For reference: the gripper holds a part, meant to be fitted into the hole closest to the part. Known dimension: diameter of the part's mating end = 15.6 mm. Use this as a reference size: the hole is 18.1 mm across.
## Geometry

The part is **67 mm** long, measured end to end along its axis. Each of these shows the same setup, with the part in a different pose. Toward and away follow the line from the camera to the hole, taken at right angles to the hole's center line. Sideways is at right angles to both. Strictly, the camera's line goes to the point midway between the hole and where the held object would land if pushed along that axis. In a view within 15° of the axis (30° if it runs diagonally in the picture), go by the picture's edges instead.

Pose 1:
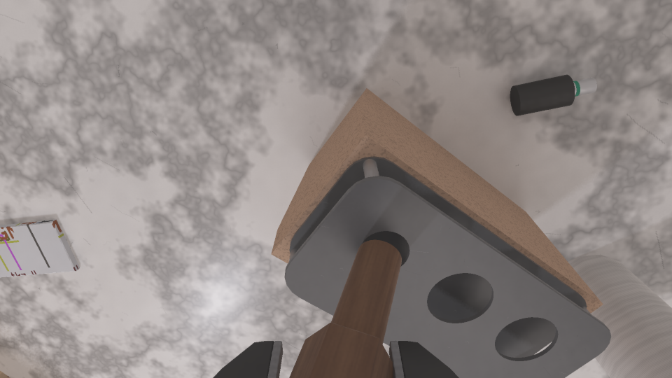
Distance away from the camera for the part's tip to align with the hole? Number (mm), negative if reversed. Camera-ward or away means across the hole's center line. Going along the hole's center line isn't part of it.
1.3

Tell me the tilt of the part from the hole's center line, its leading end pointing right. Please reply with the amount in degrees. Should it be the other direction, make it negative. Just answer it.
19

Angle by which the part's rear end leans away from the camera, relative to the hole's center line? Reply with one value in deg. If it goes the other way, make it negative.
4

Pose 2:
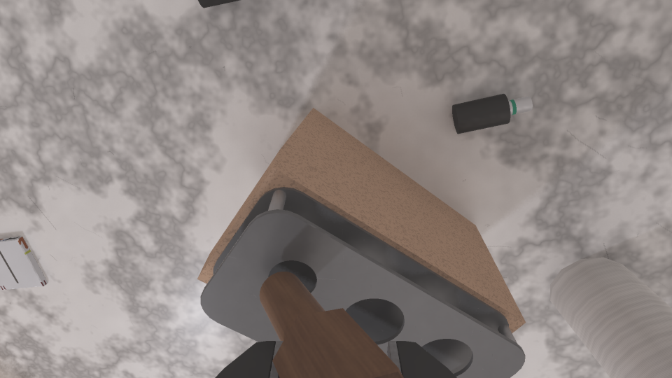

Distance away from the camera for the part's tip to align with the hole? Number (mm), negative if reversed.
-2.0

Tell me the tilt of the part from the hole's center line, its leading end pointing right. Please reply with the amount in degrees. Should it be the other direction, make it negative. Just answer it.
-20

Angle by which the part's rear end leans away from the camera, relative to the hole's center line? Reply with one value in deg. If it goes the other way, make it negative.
-21

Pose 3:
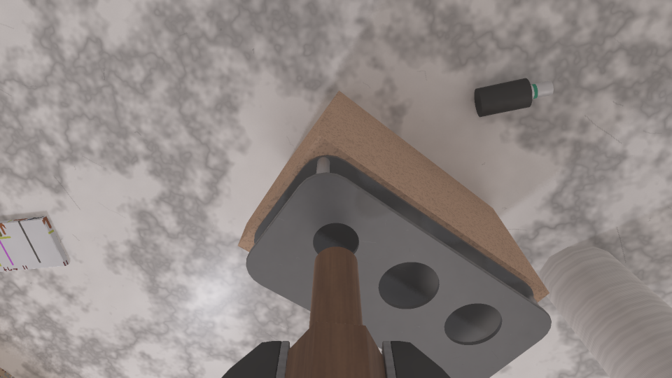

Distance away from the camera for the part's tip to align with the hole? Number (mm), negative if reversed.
0.0

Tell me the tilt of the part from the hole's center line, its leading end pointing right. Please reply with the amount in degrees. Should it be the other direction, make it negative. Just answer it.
0

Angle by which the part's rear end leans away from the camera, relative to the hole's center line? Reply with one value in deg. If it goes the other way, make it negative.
0

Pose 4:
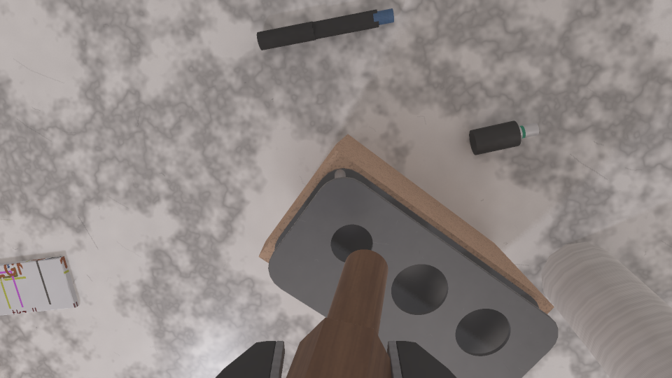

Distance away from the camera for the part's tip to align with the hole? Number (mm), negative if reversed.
2.4

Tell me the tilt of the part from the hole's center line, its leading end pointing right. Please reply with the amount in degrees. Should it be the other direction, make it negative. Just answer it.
14

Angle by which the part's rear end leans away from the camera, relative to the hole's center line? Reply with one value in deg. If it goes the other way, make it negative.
8

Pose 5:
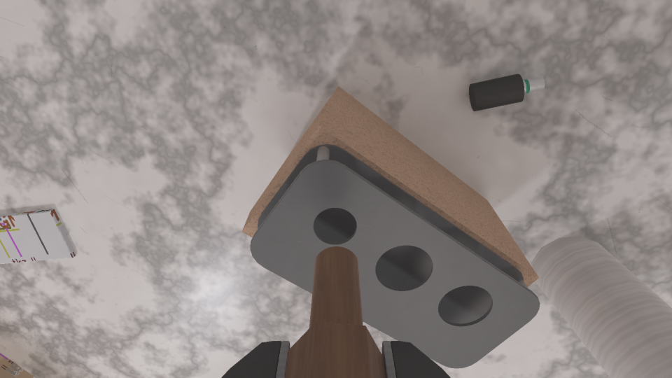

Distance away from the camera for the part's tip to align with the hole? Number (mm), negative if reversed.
-0.7

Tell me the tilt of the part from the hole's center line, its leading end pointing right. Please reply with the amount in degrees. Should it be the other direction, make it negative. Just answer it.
0

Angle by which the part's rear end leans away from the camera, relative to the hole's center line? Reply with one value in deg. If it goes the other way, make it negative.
0

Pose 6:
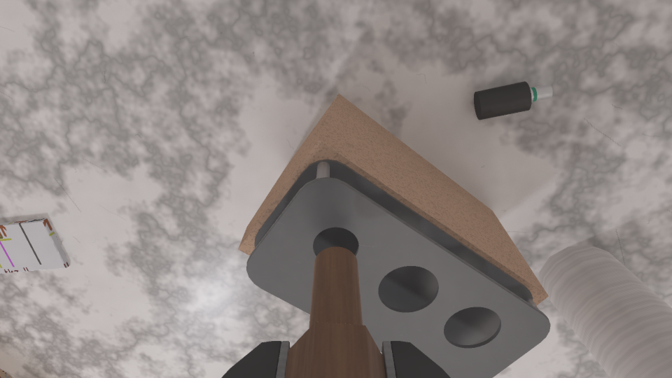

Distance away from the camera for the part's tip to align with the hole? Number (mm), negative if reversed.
1.9

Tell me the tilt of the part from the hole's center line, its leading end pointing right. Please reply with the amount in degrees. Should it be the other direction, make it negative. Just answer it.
0

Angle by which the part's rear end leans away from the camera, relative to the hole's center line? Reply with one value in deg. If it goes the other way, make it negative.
0

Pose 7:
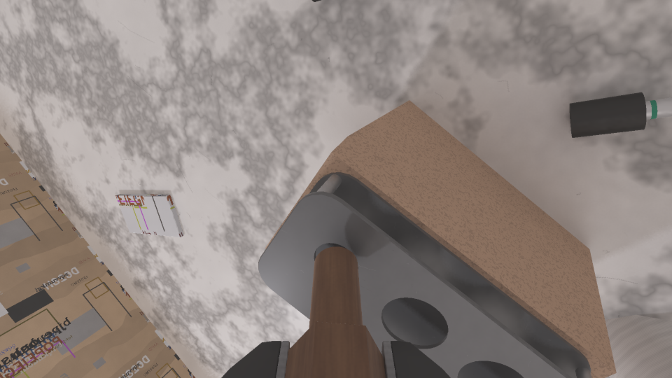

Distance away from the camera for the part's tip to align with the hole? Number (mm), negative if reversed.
5.4

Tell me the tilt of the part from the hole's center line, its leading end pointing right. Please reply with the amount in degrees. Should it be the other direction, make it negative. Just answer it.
-19

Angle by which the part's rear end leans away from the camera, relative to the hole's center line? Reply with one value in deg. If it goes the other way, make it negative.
-10

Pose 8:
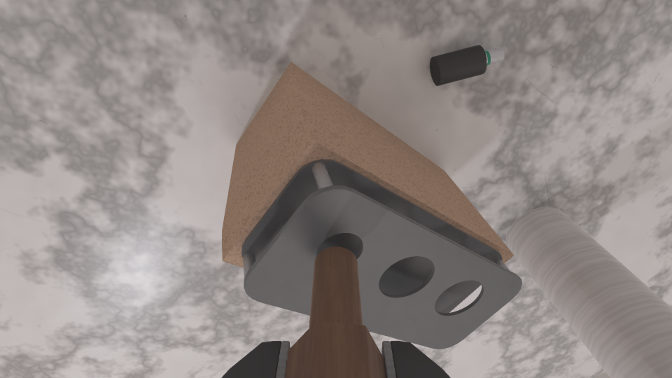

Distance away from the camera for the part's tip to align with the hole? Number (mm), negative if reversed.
0.9

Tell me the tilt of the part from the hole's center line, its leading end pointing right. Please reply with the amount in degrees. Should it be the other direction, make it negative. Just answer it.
11

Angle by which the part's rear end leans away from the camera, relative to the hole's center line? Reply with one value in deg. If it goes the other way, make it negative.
-13
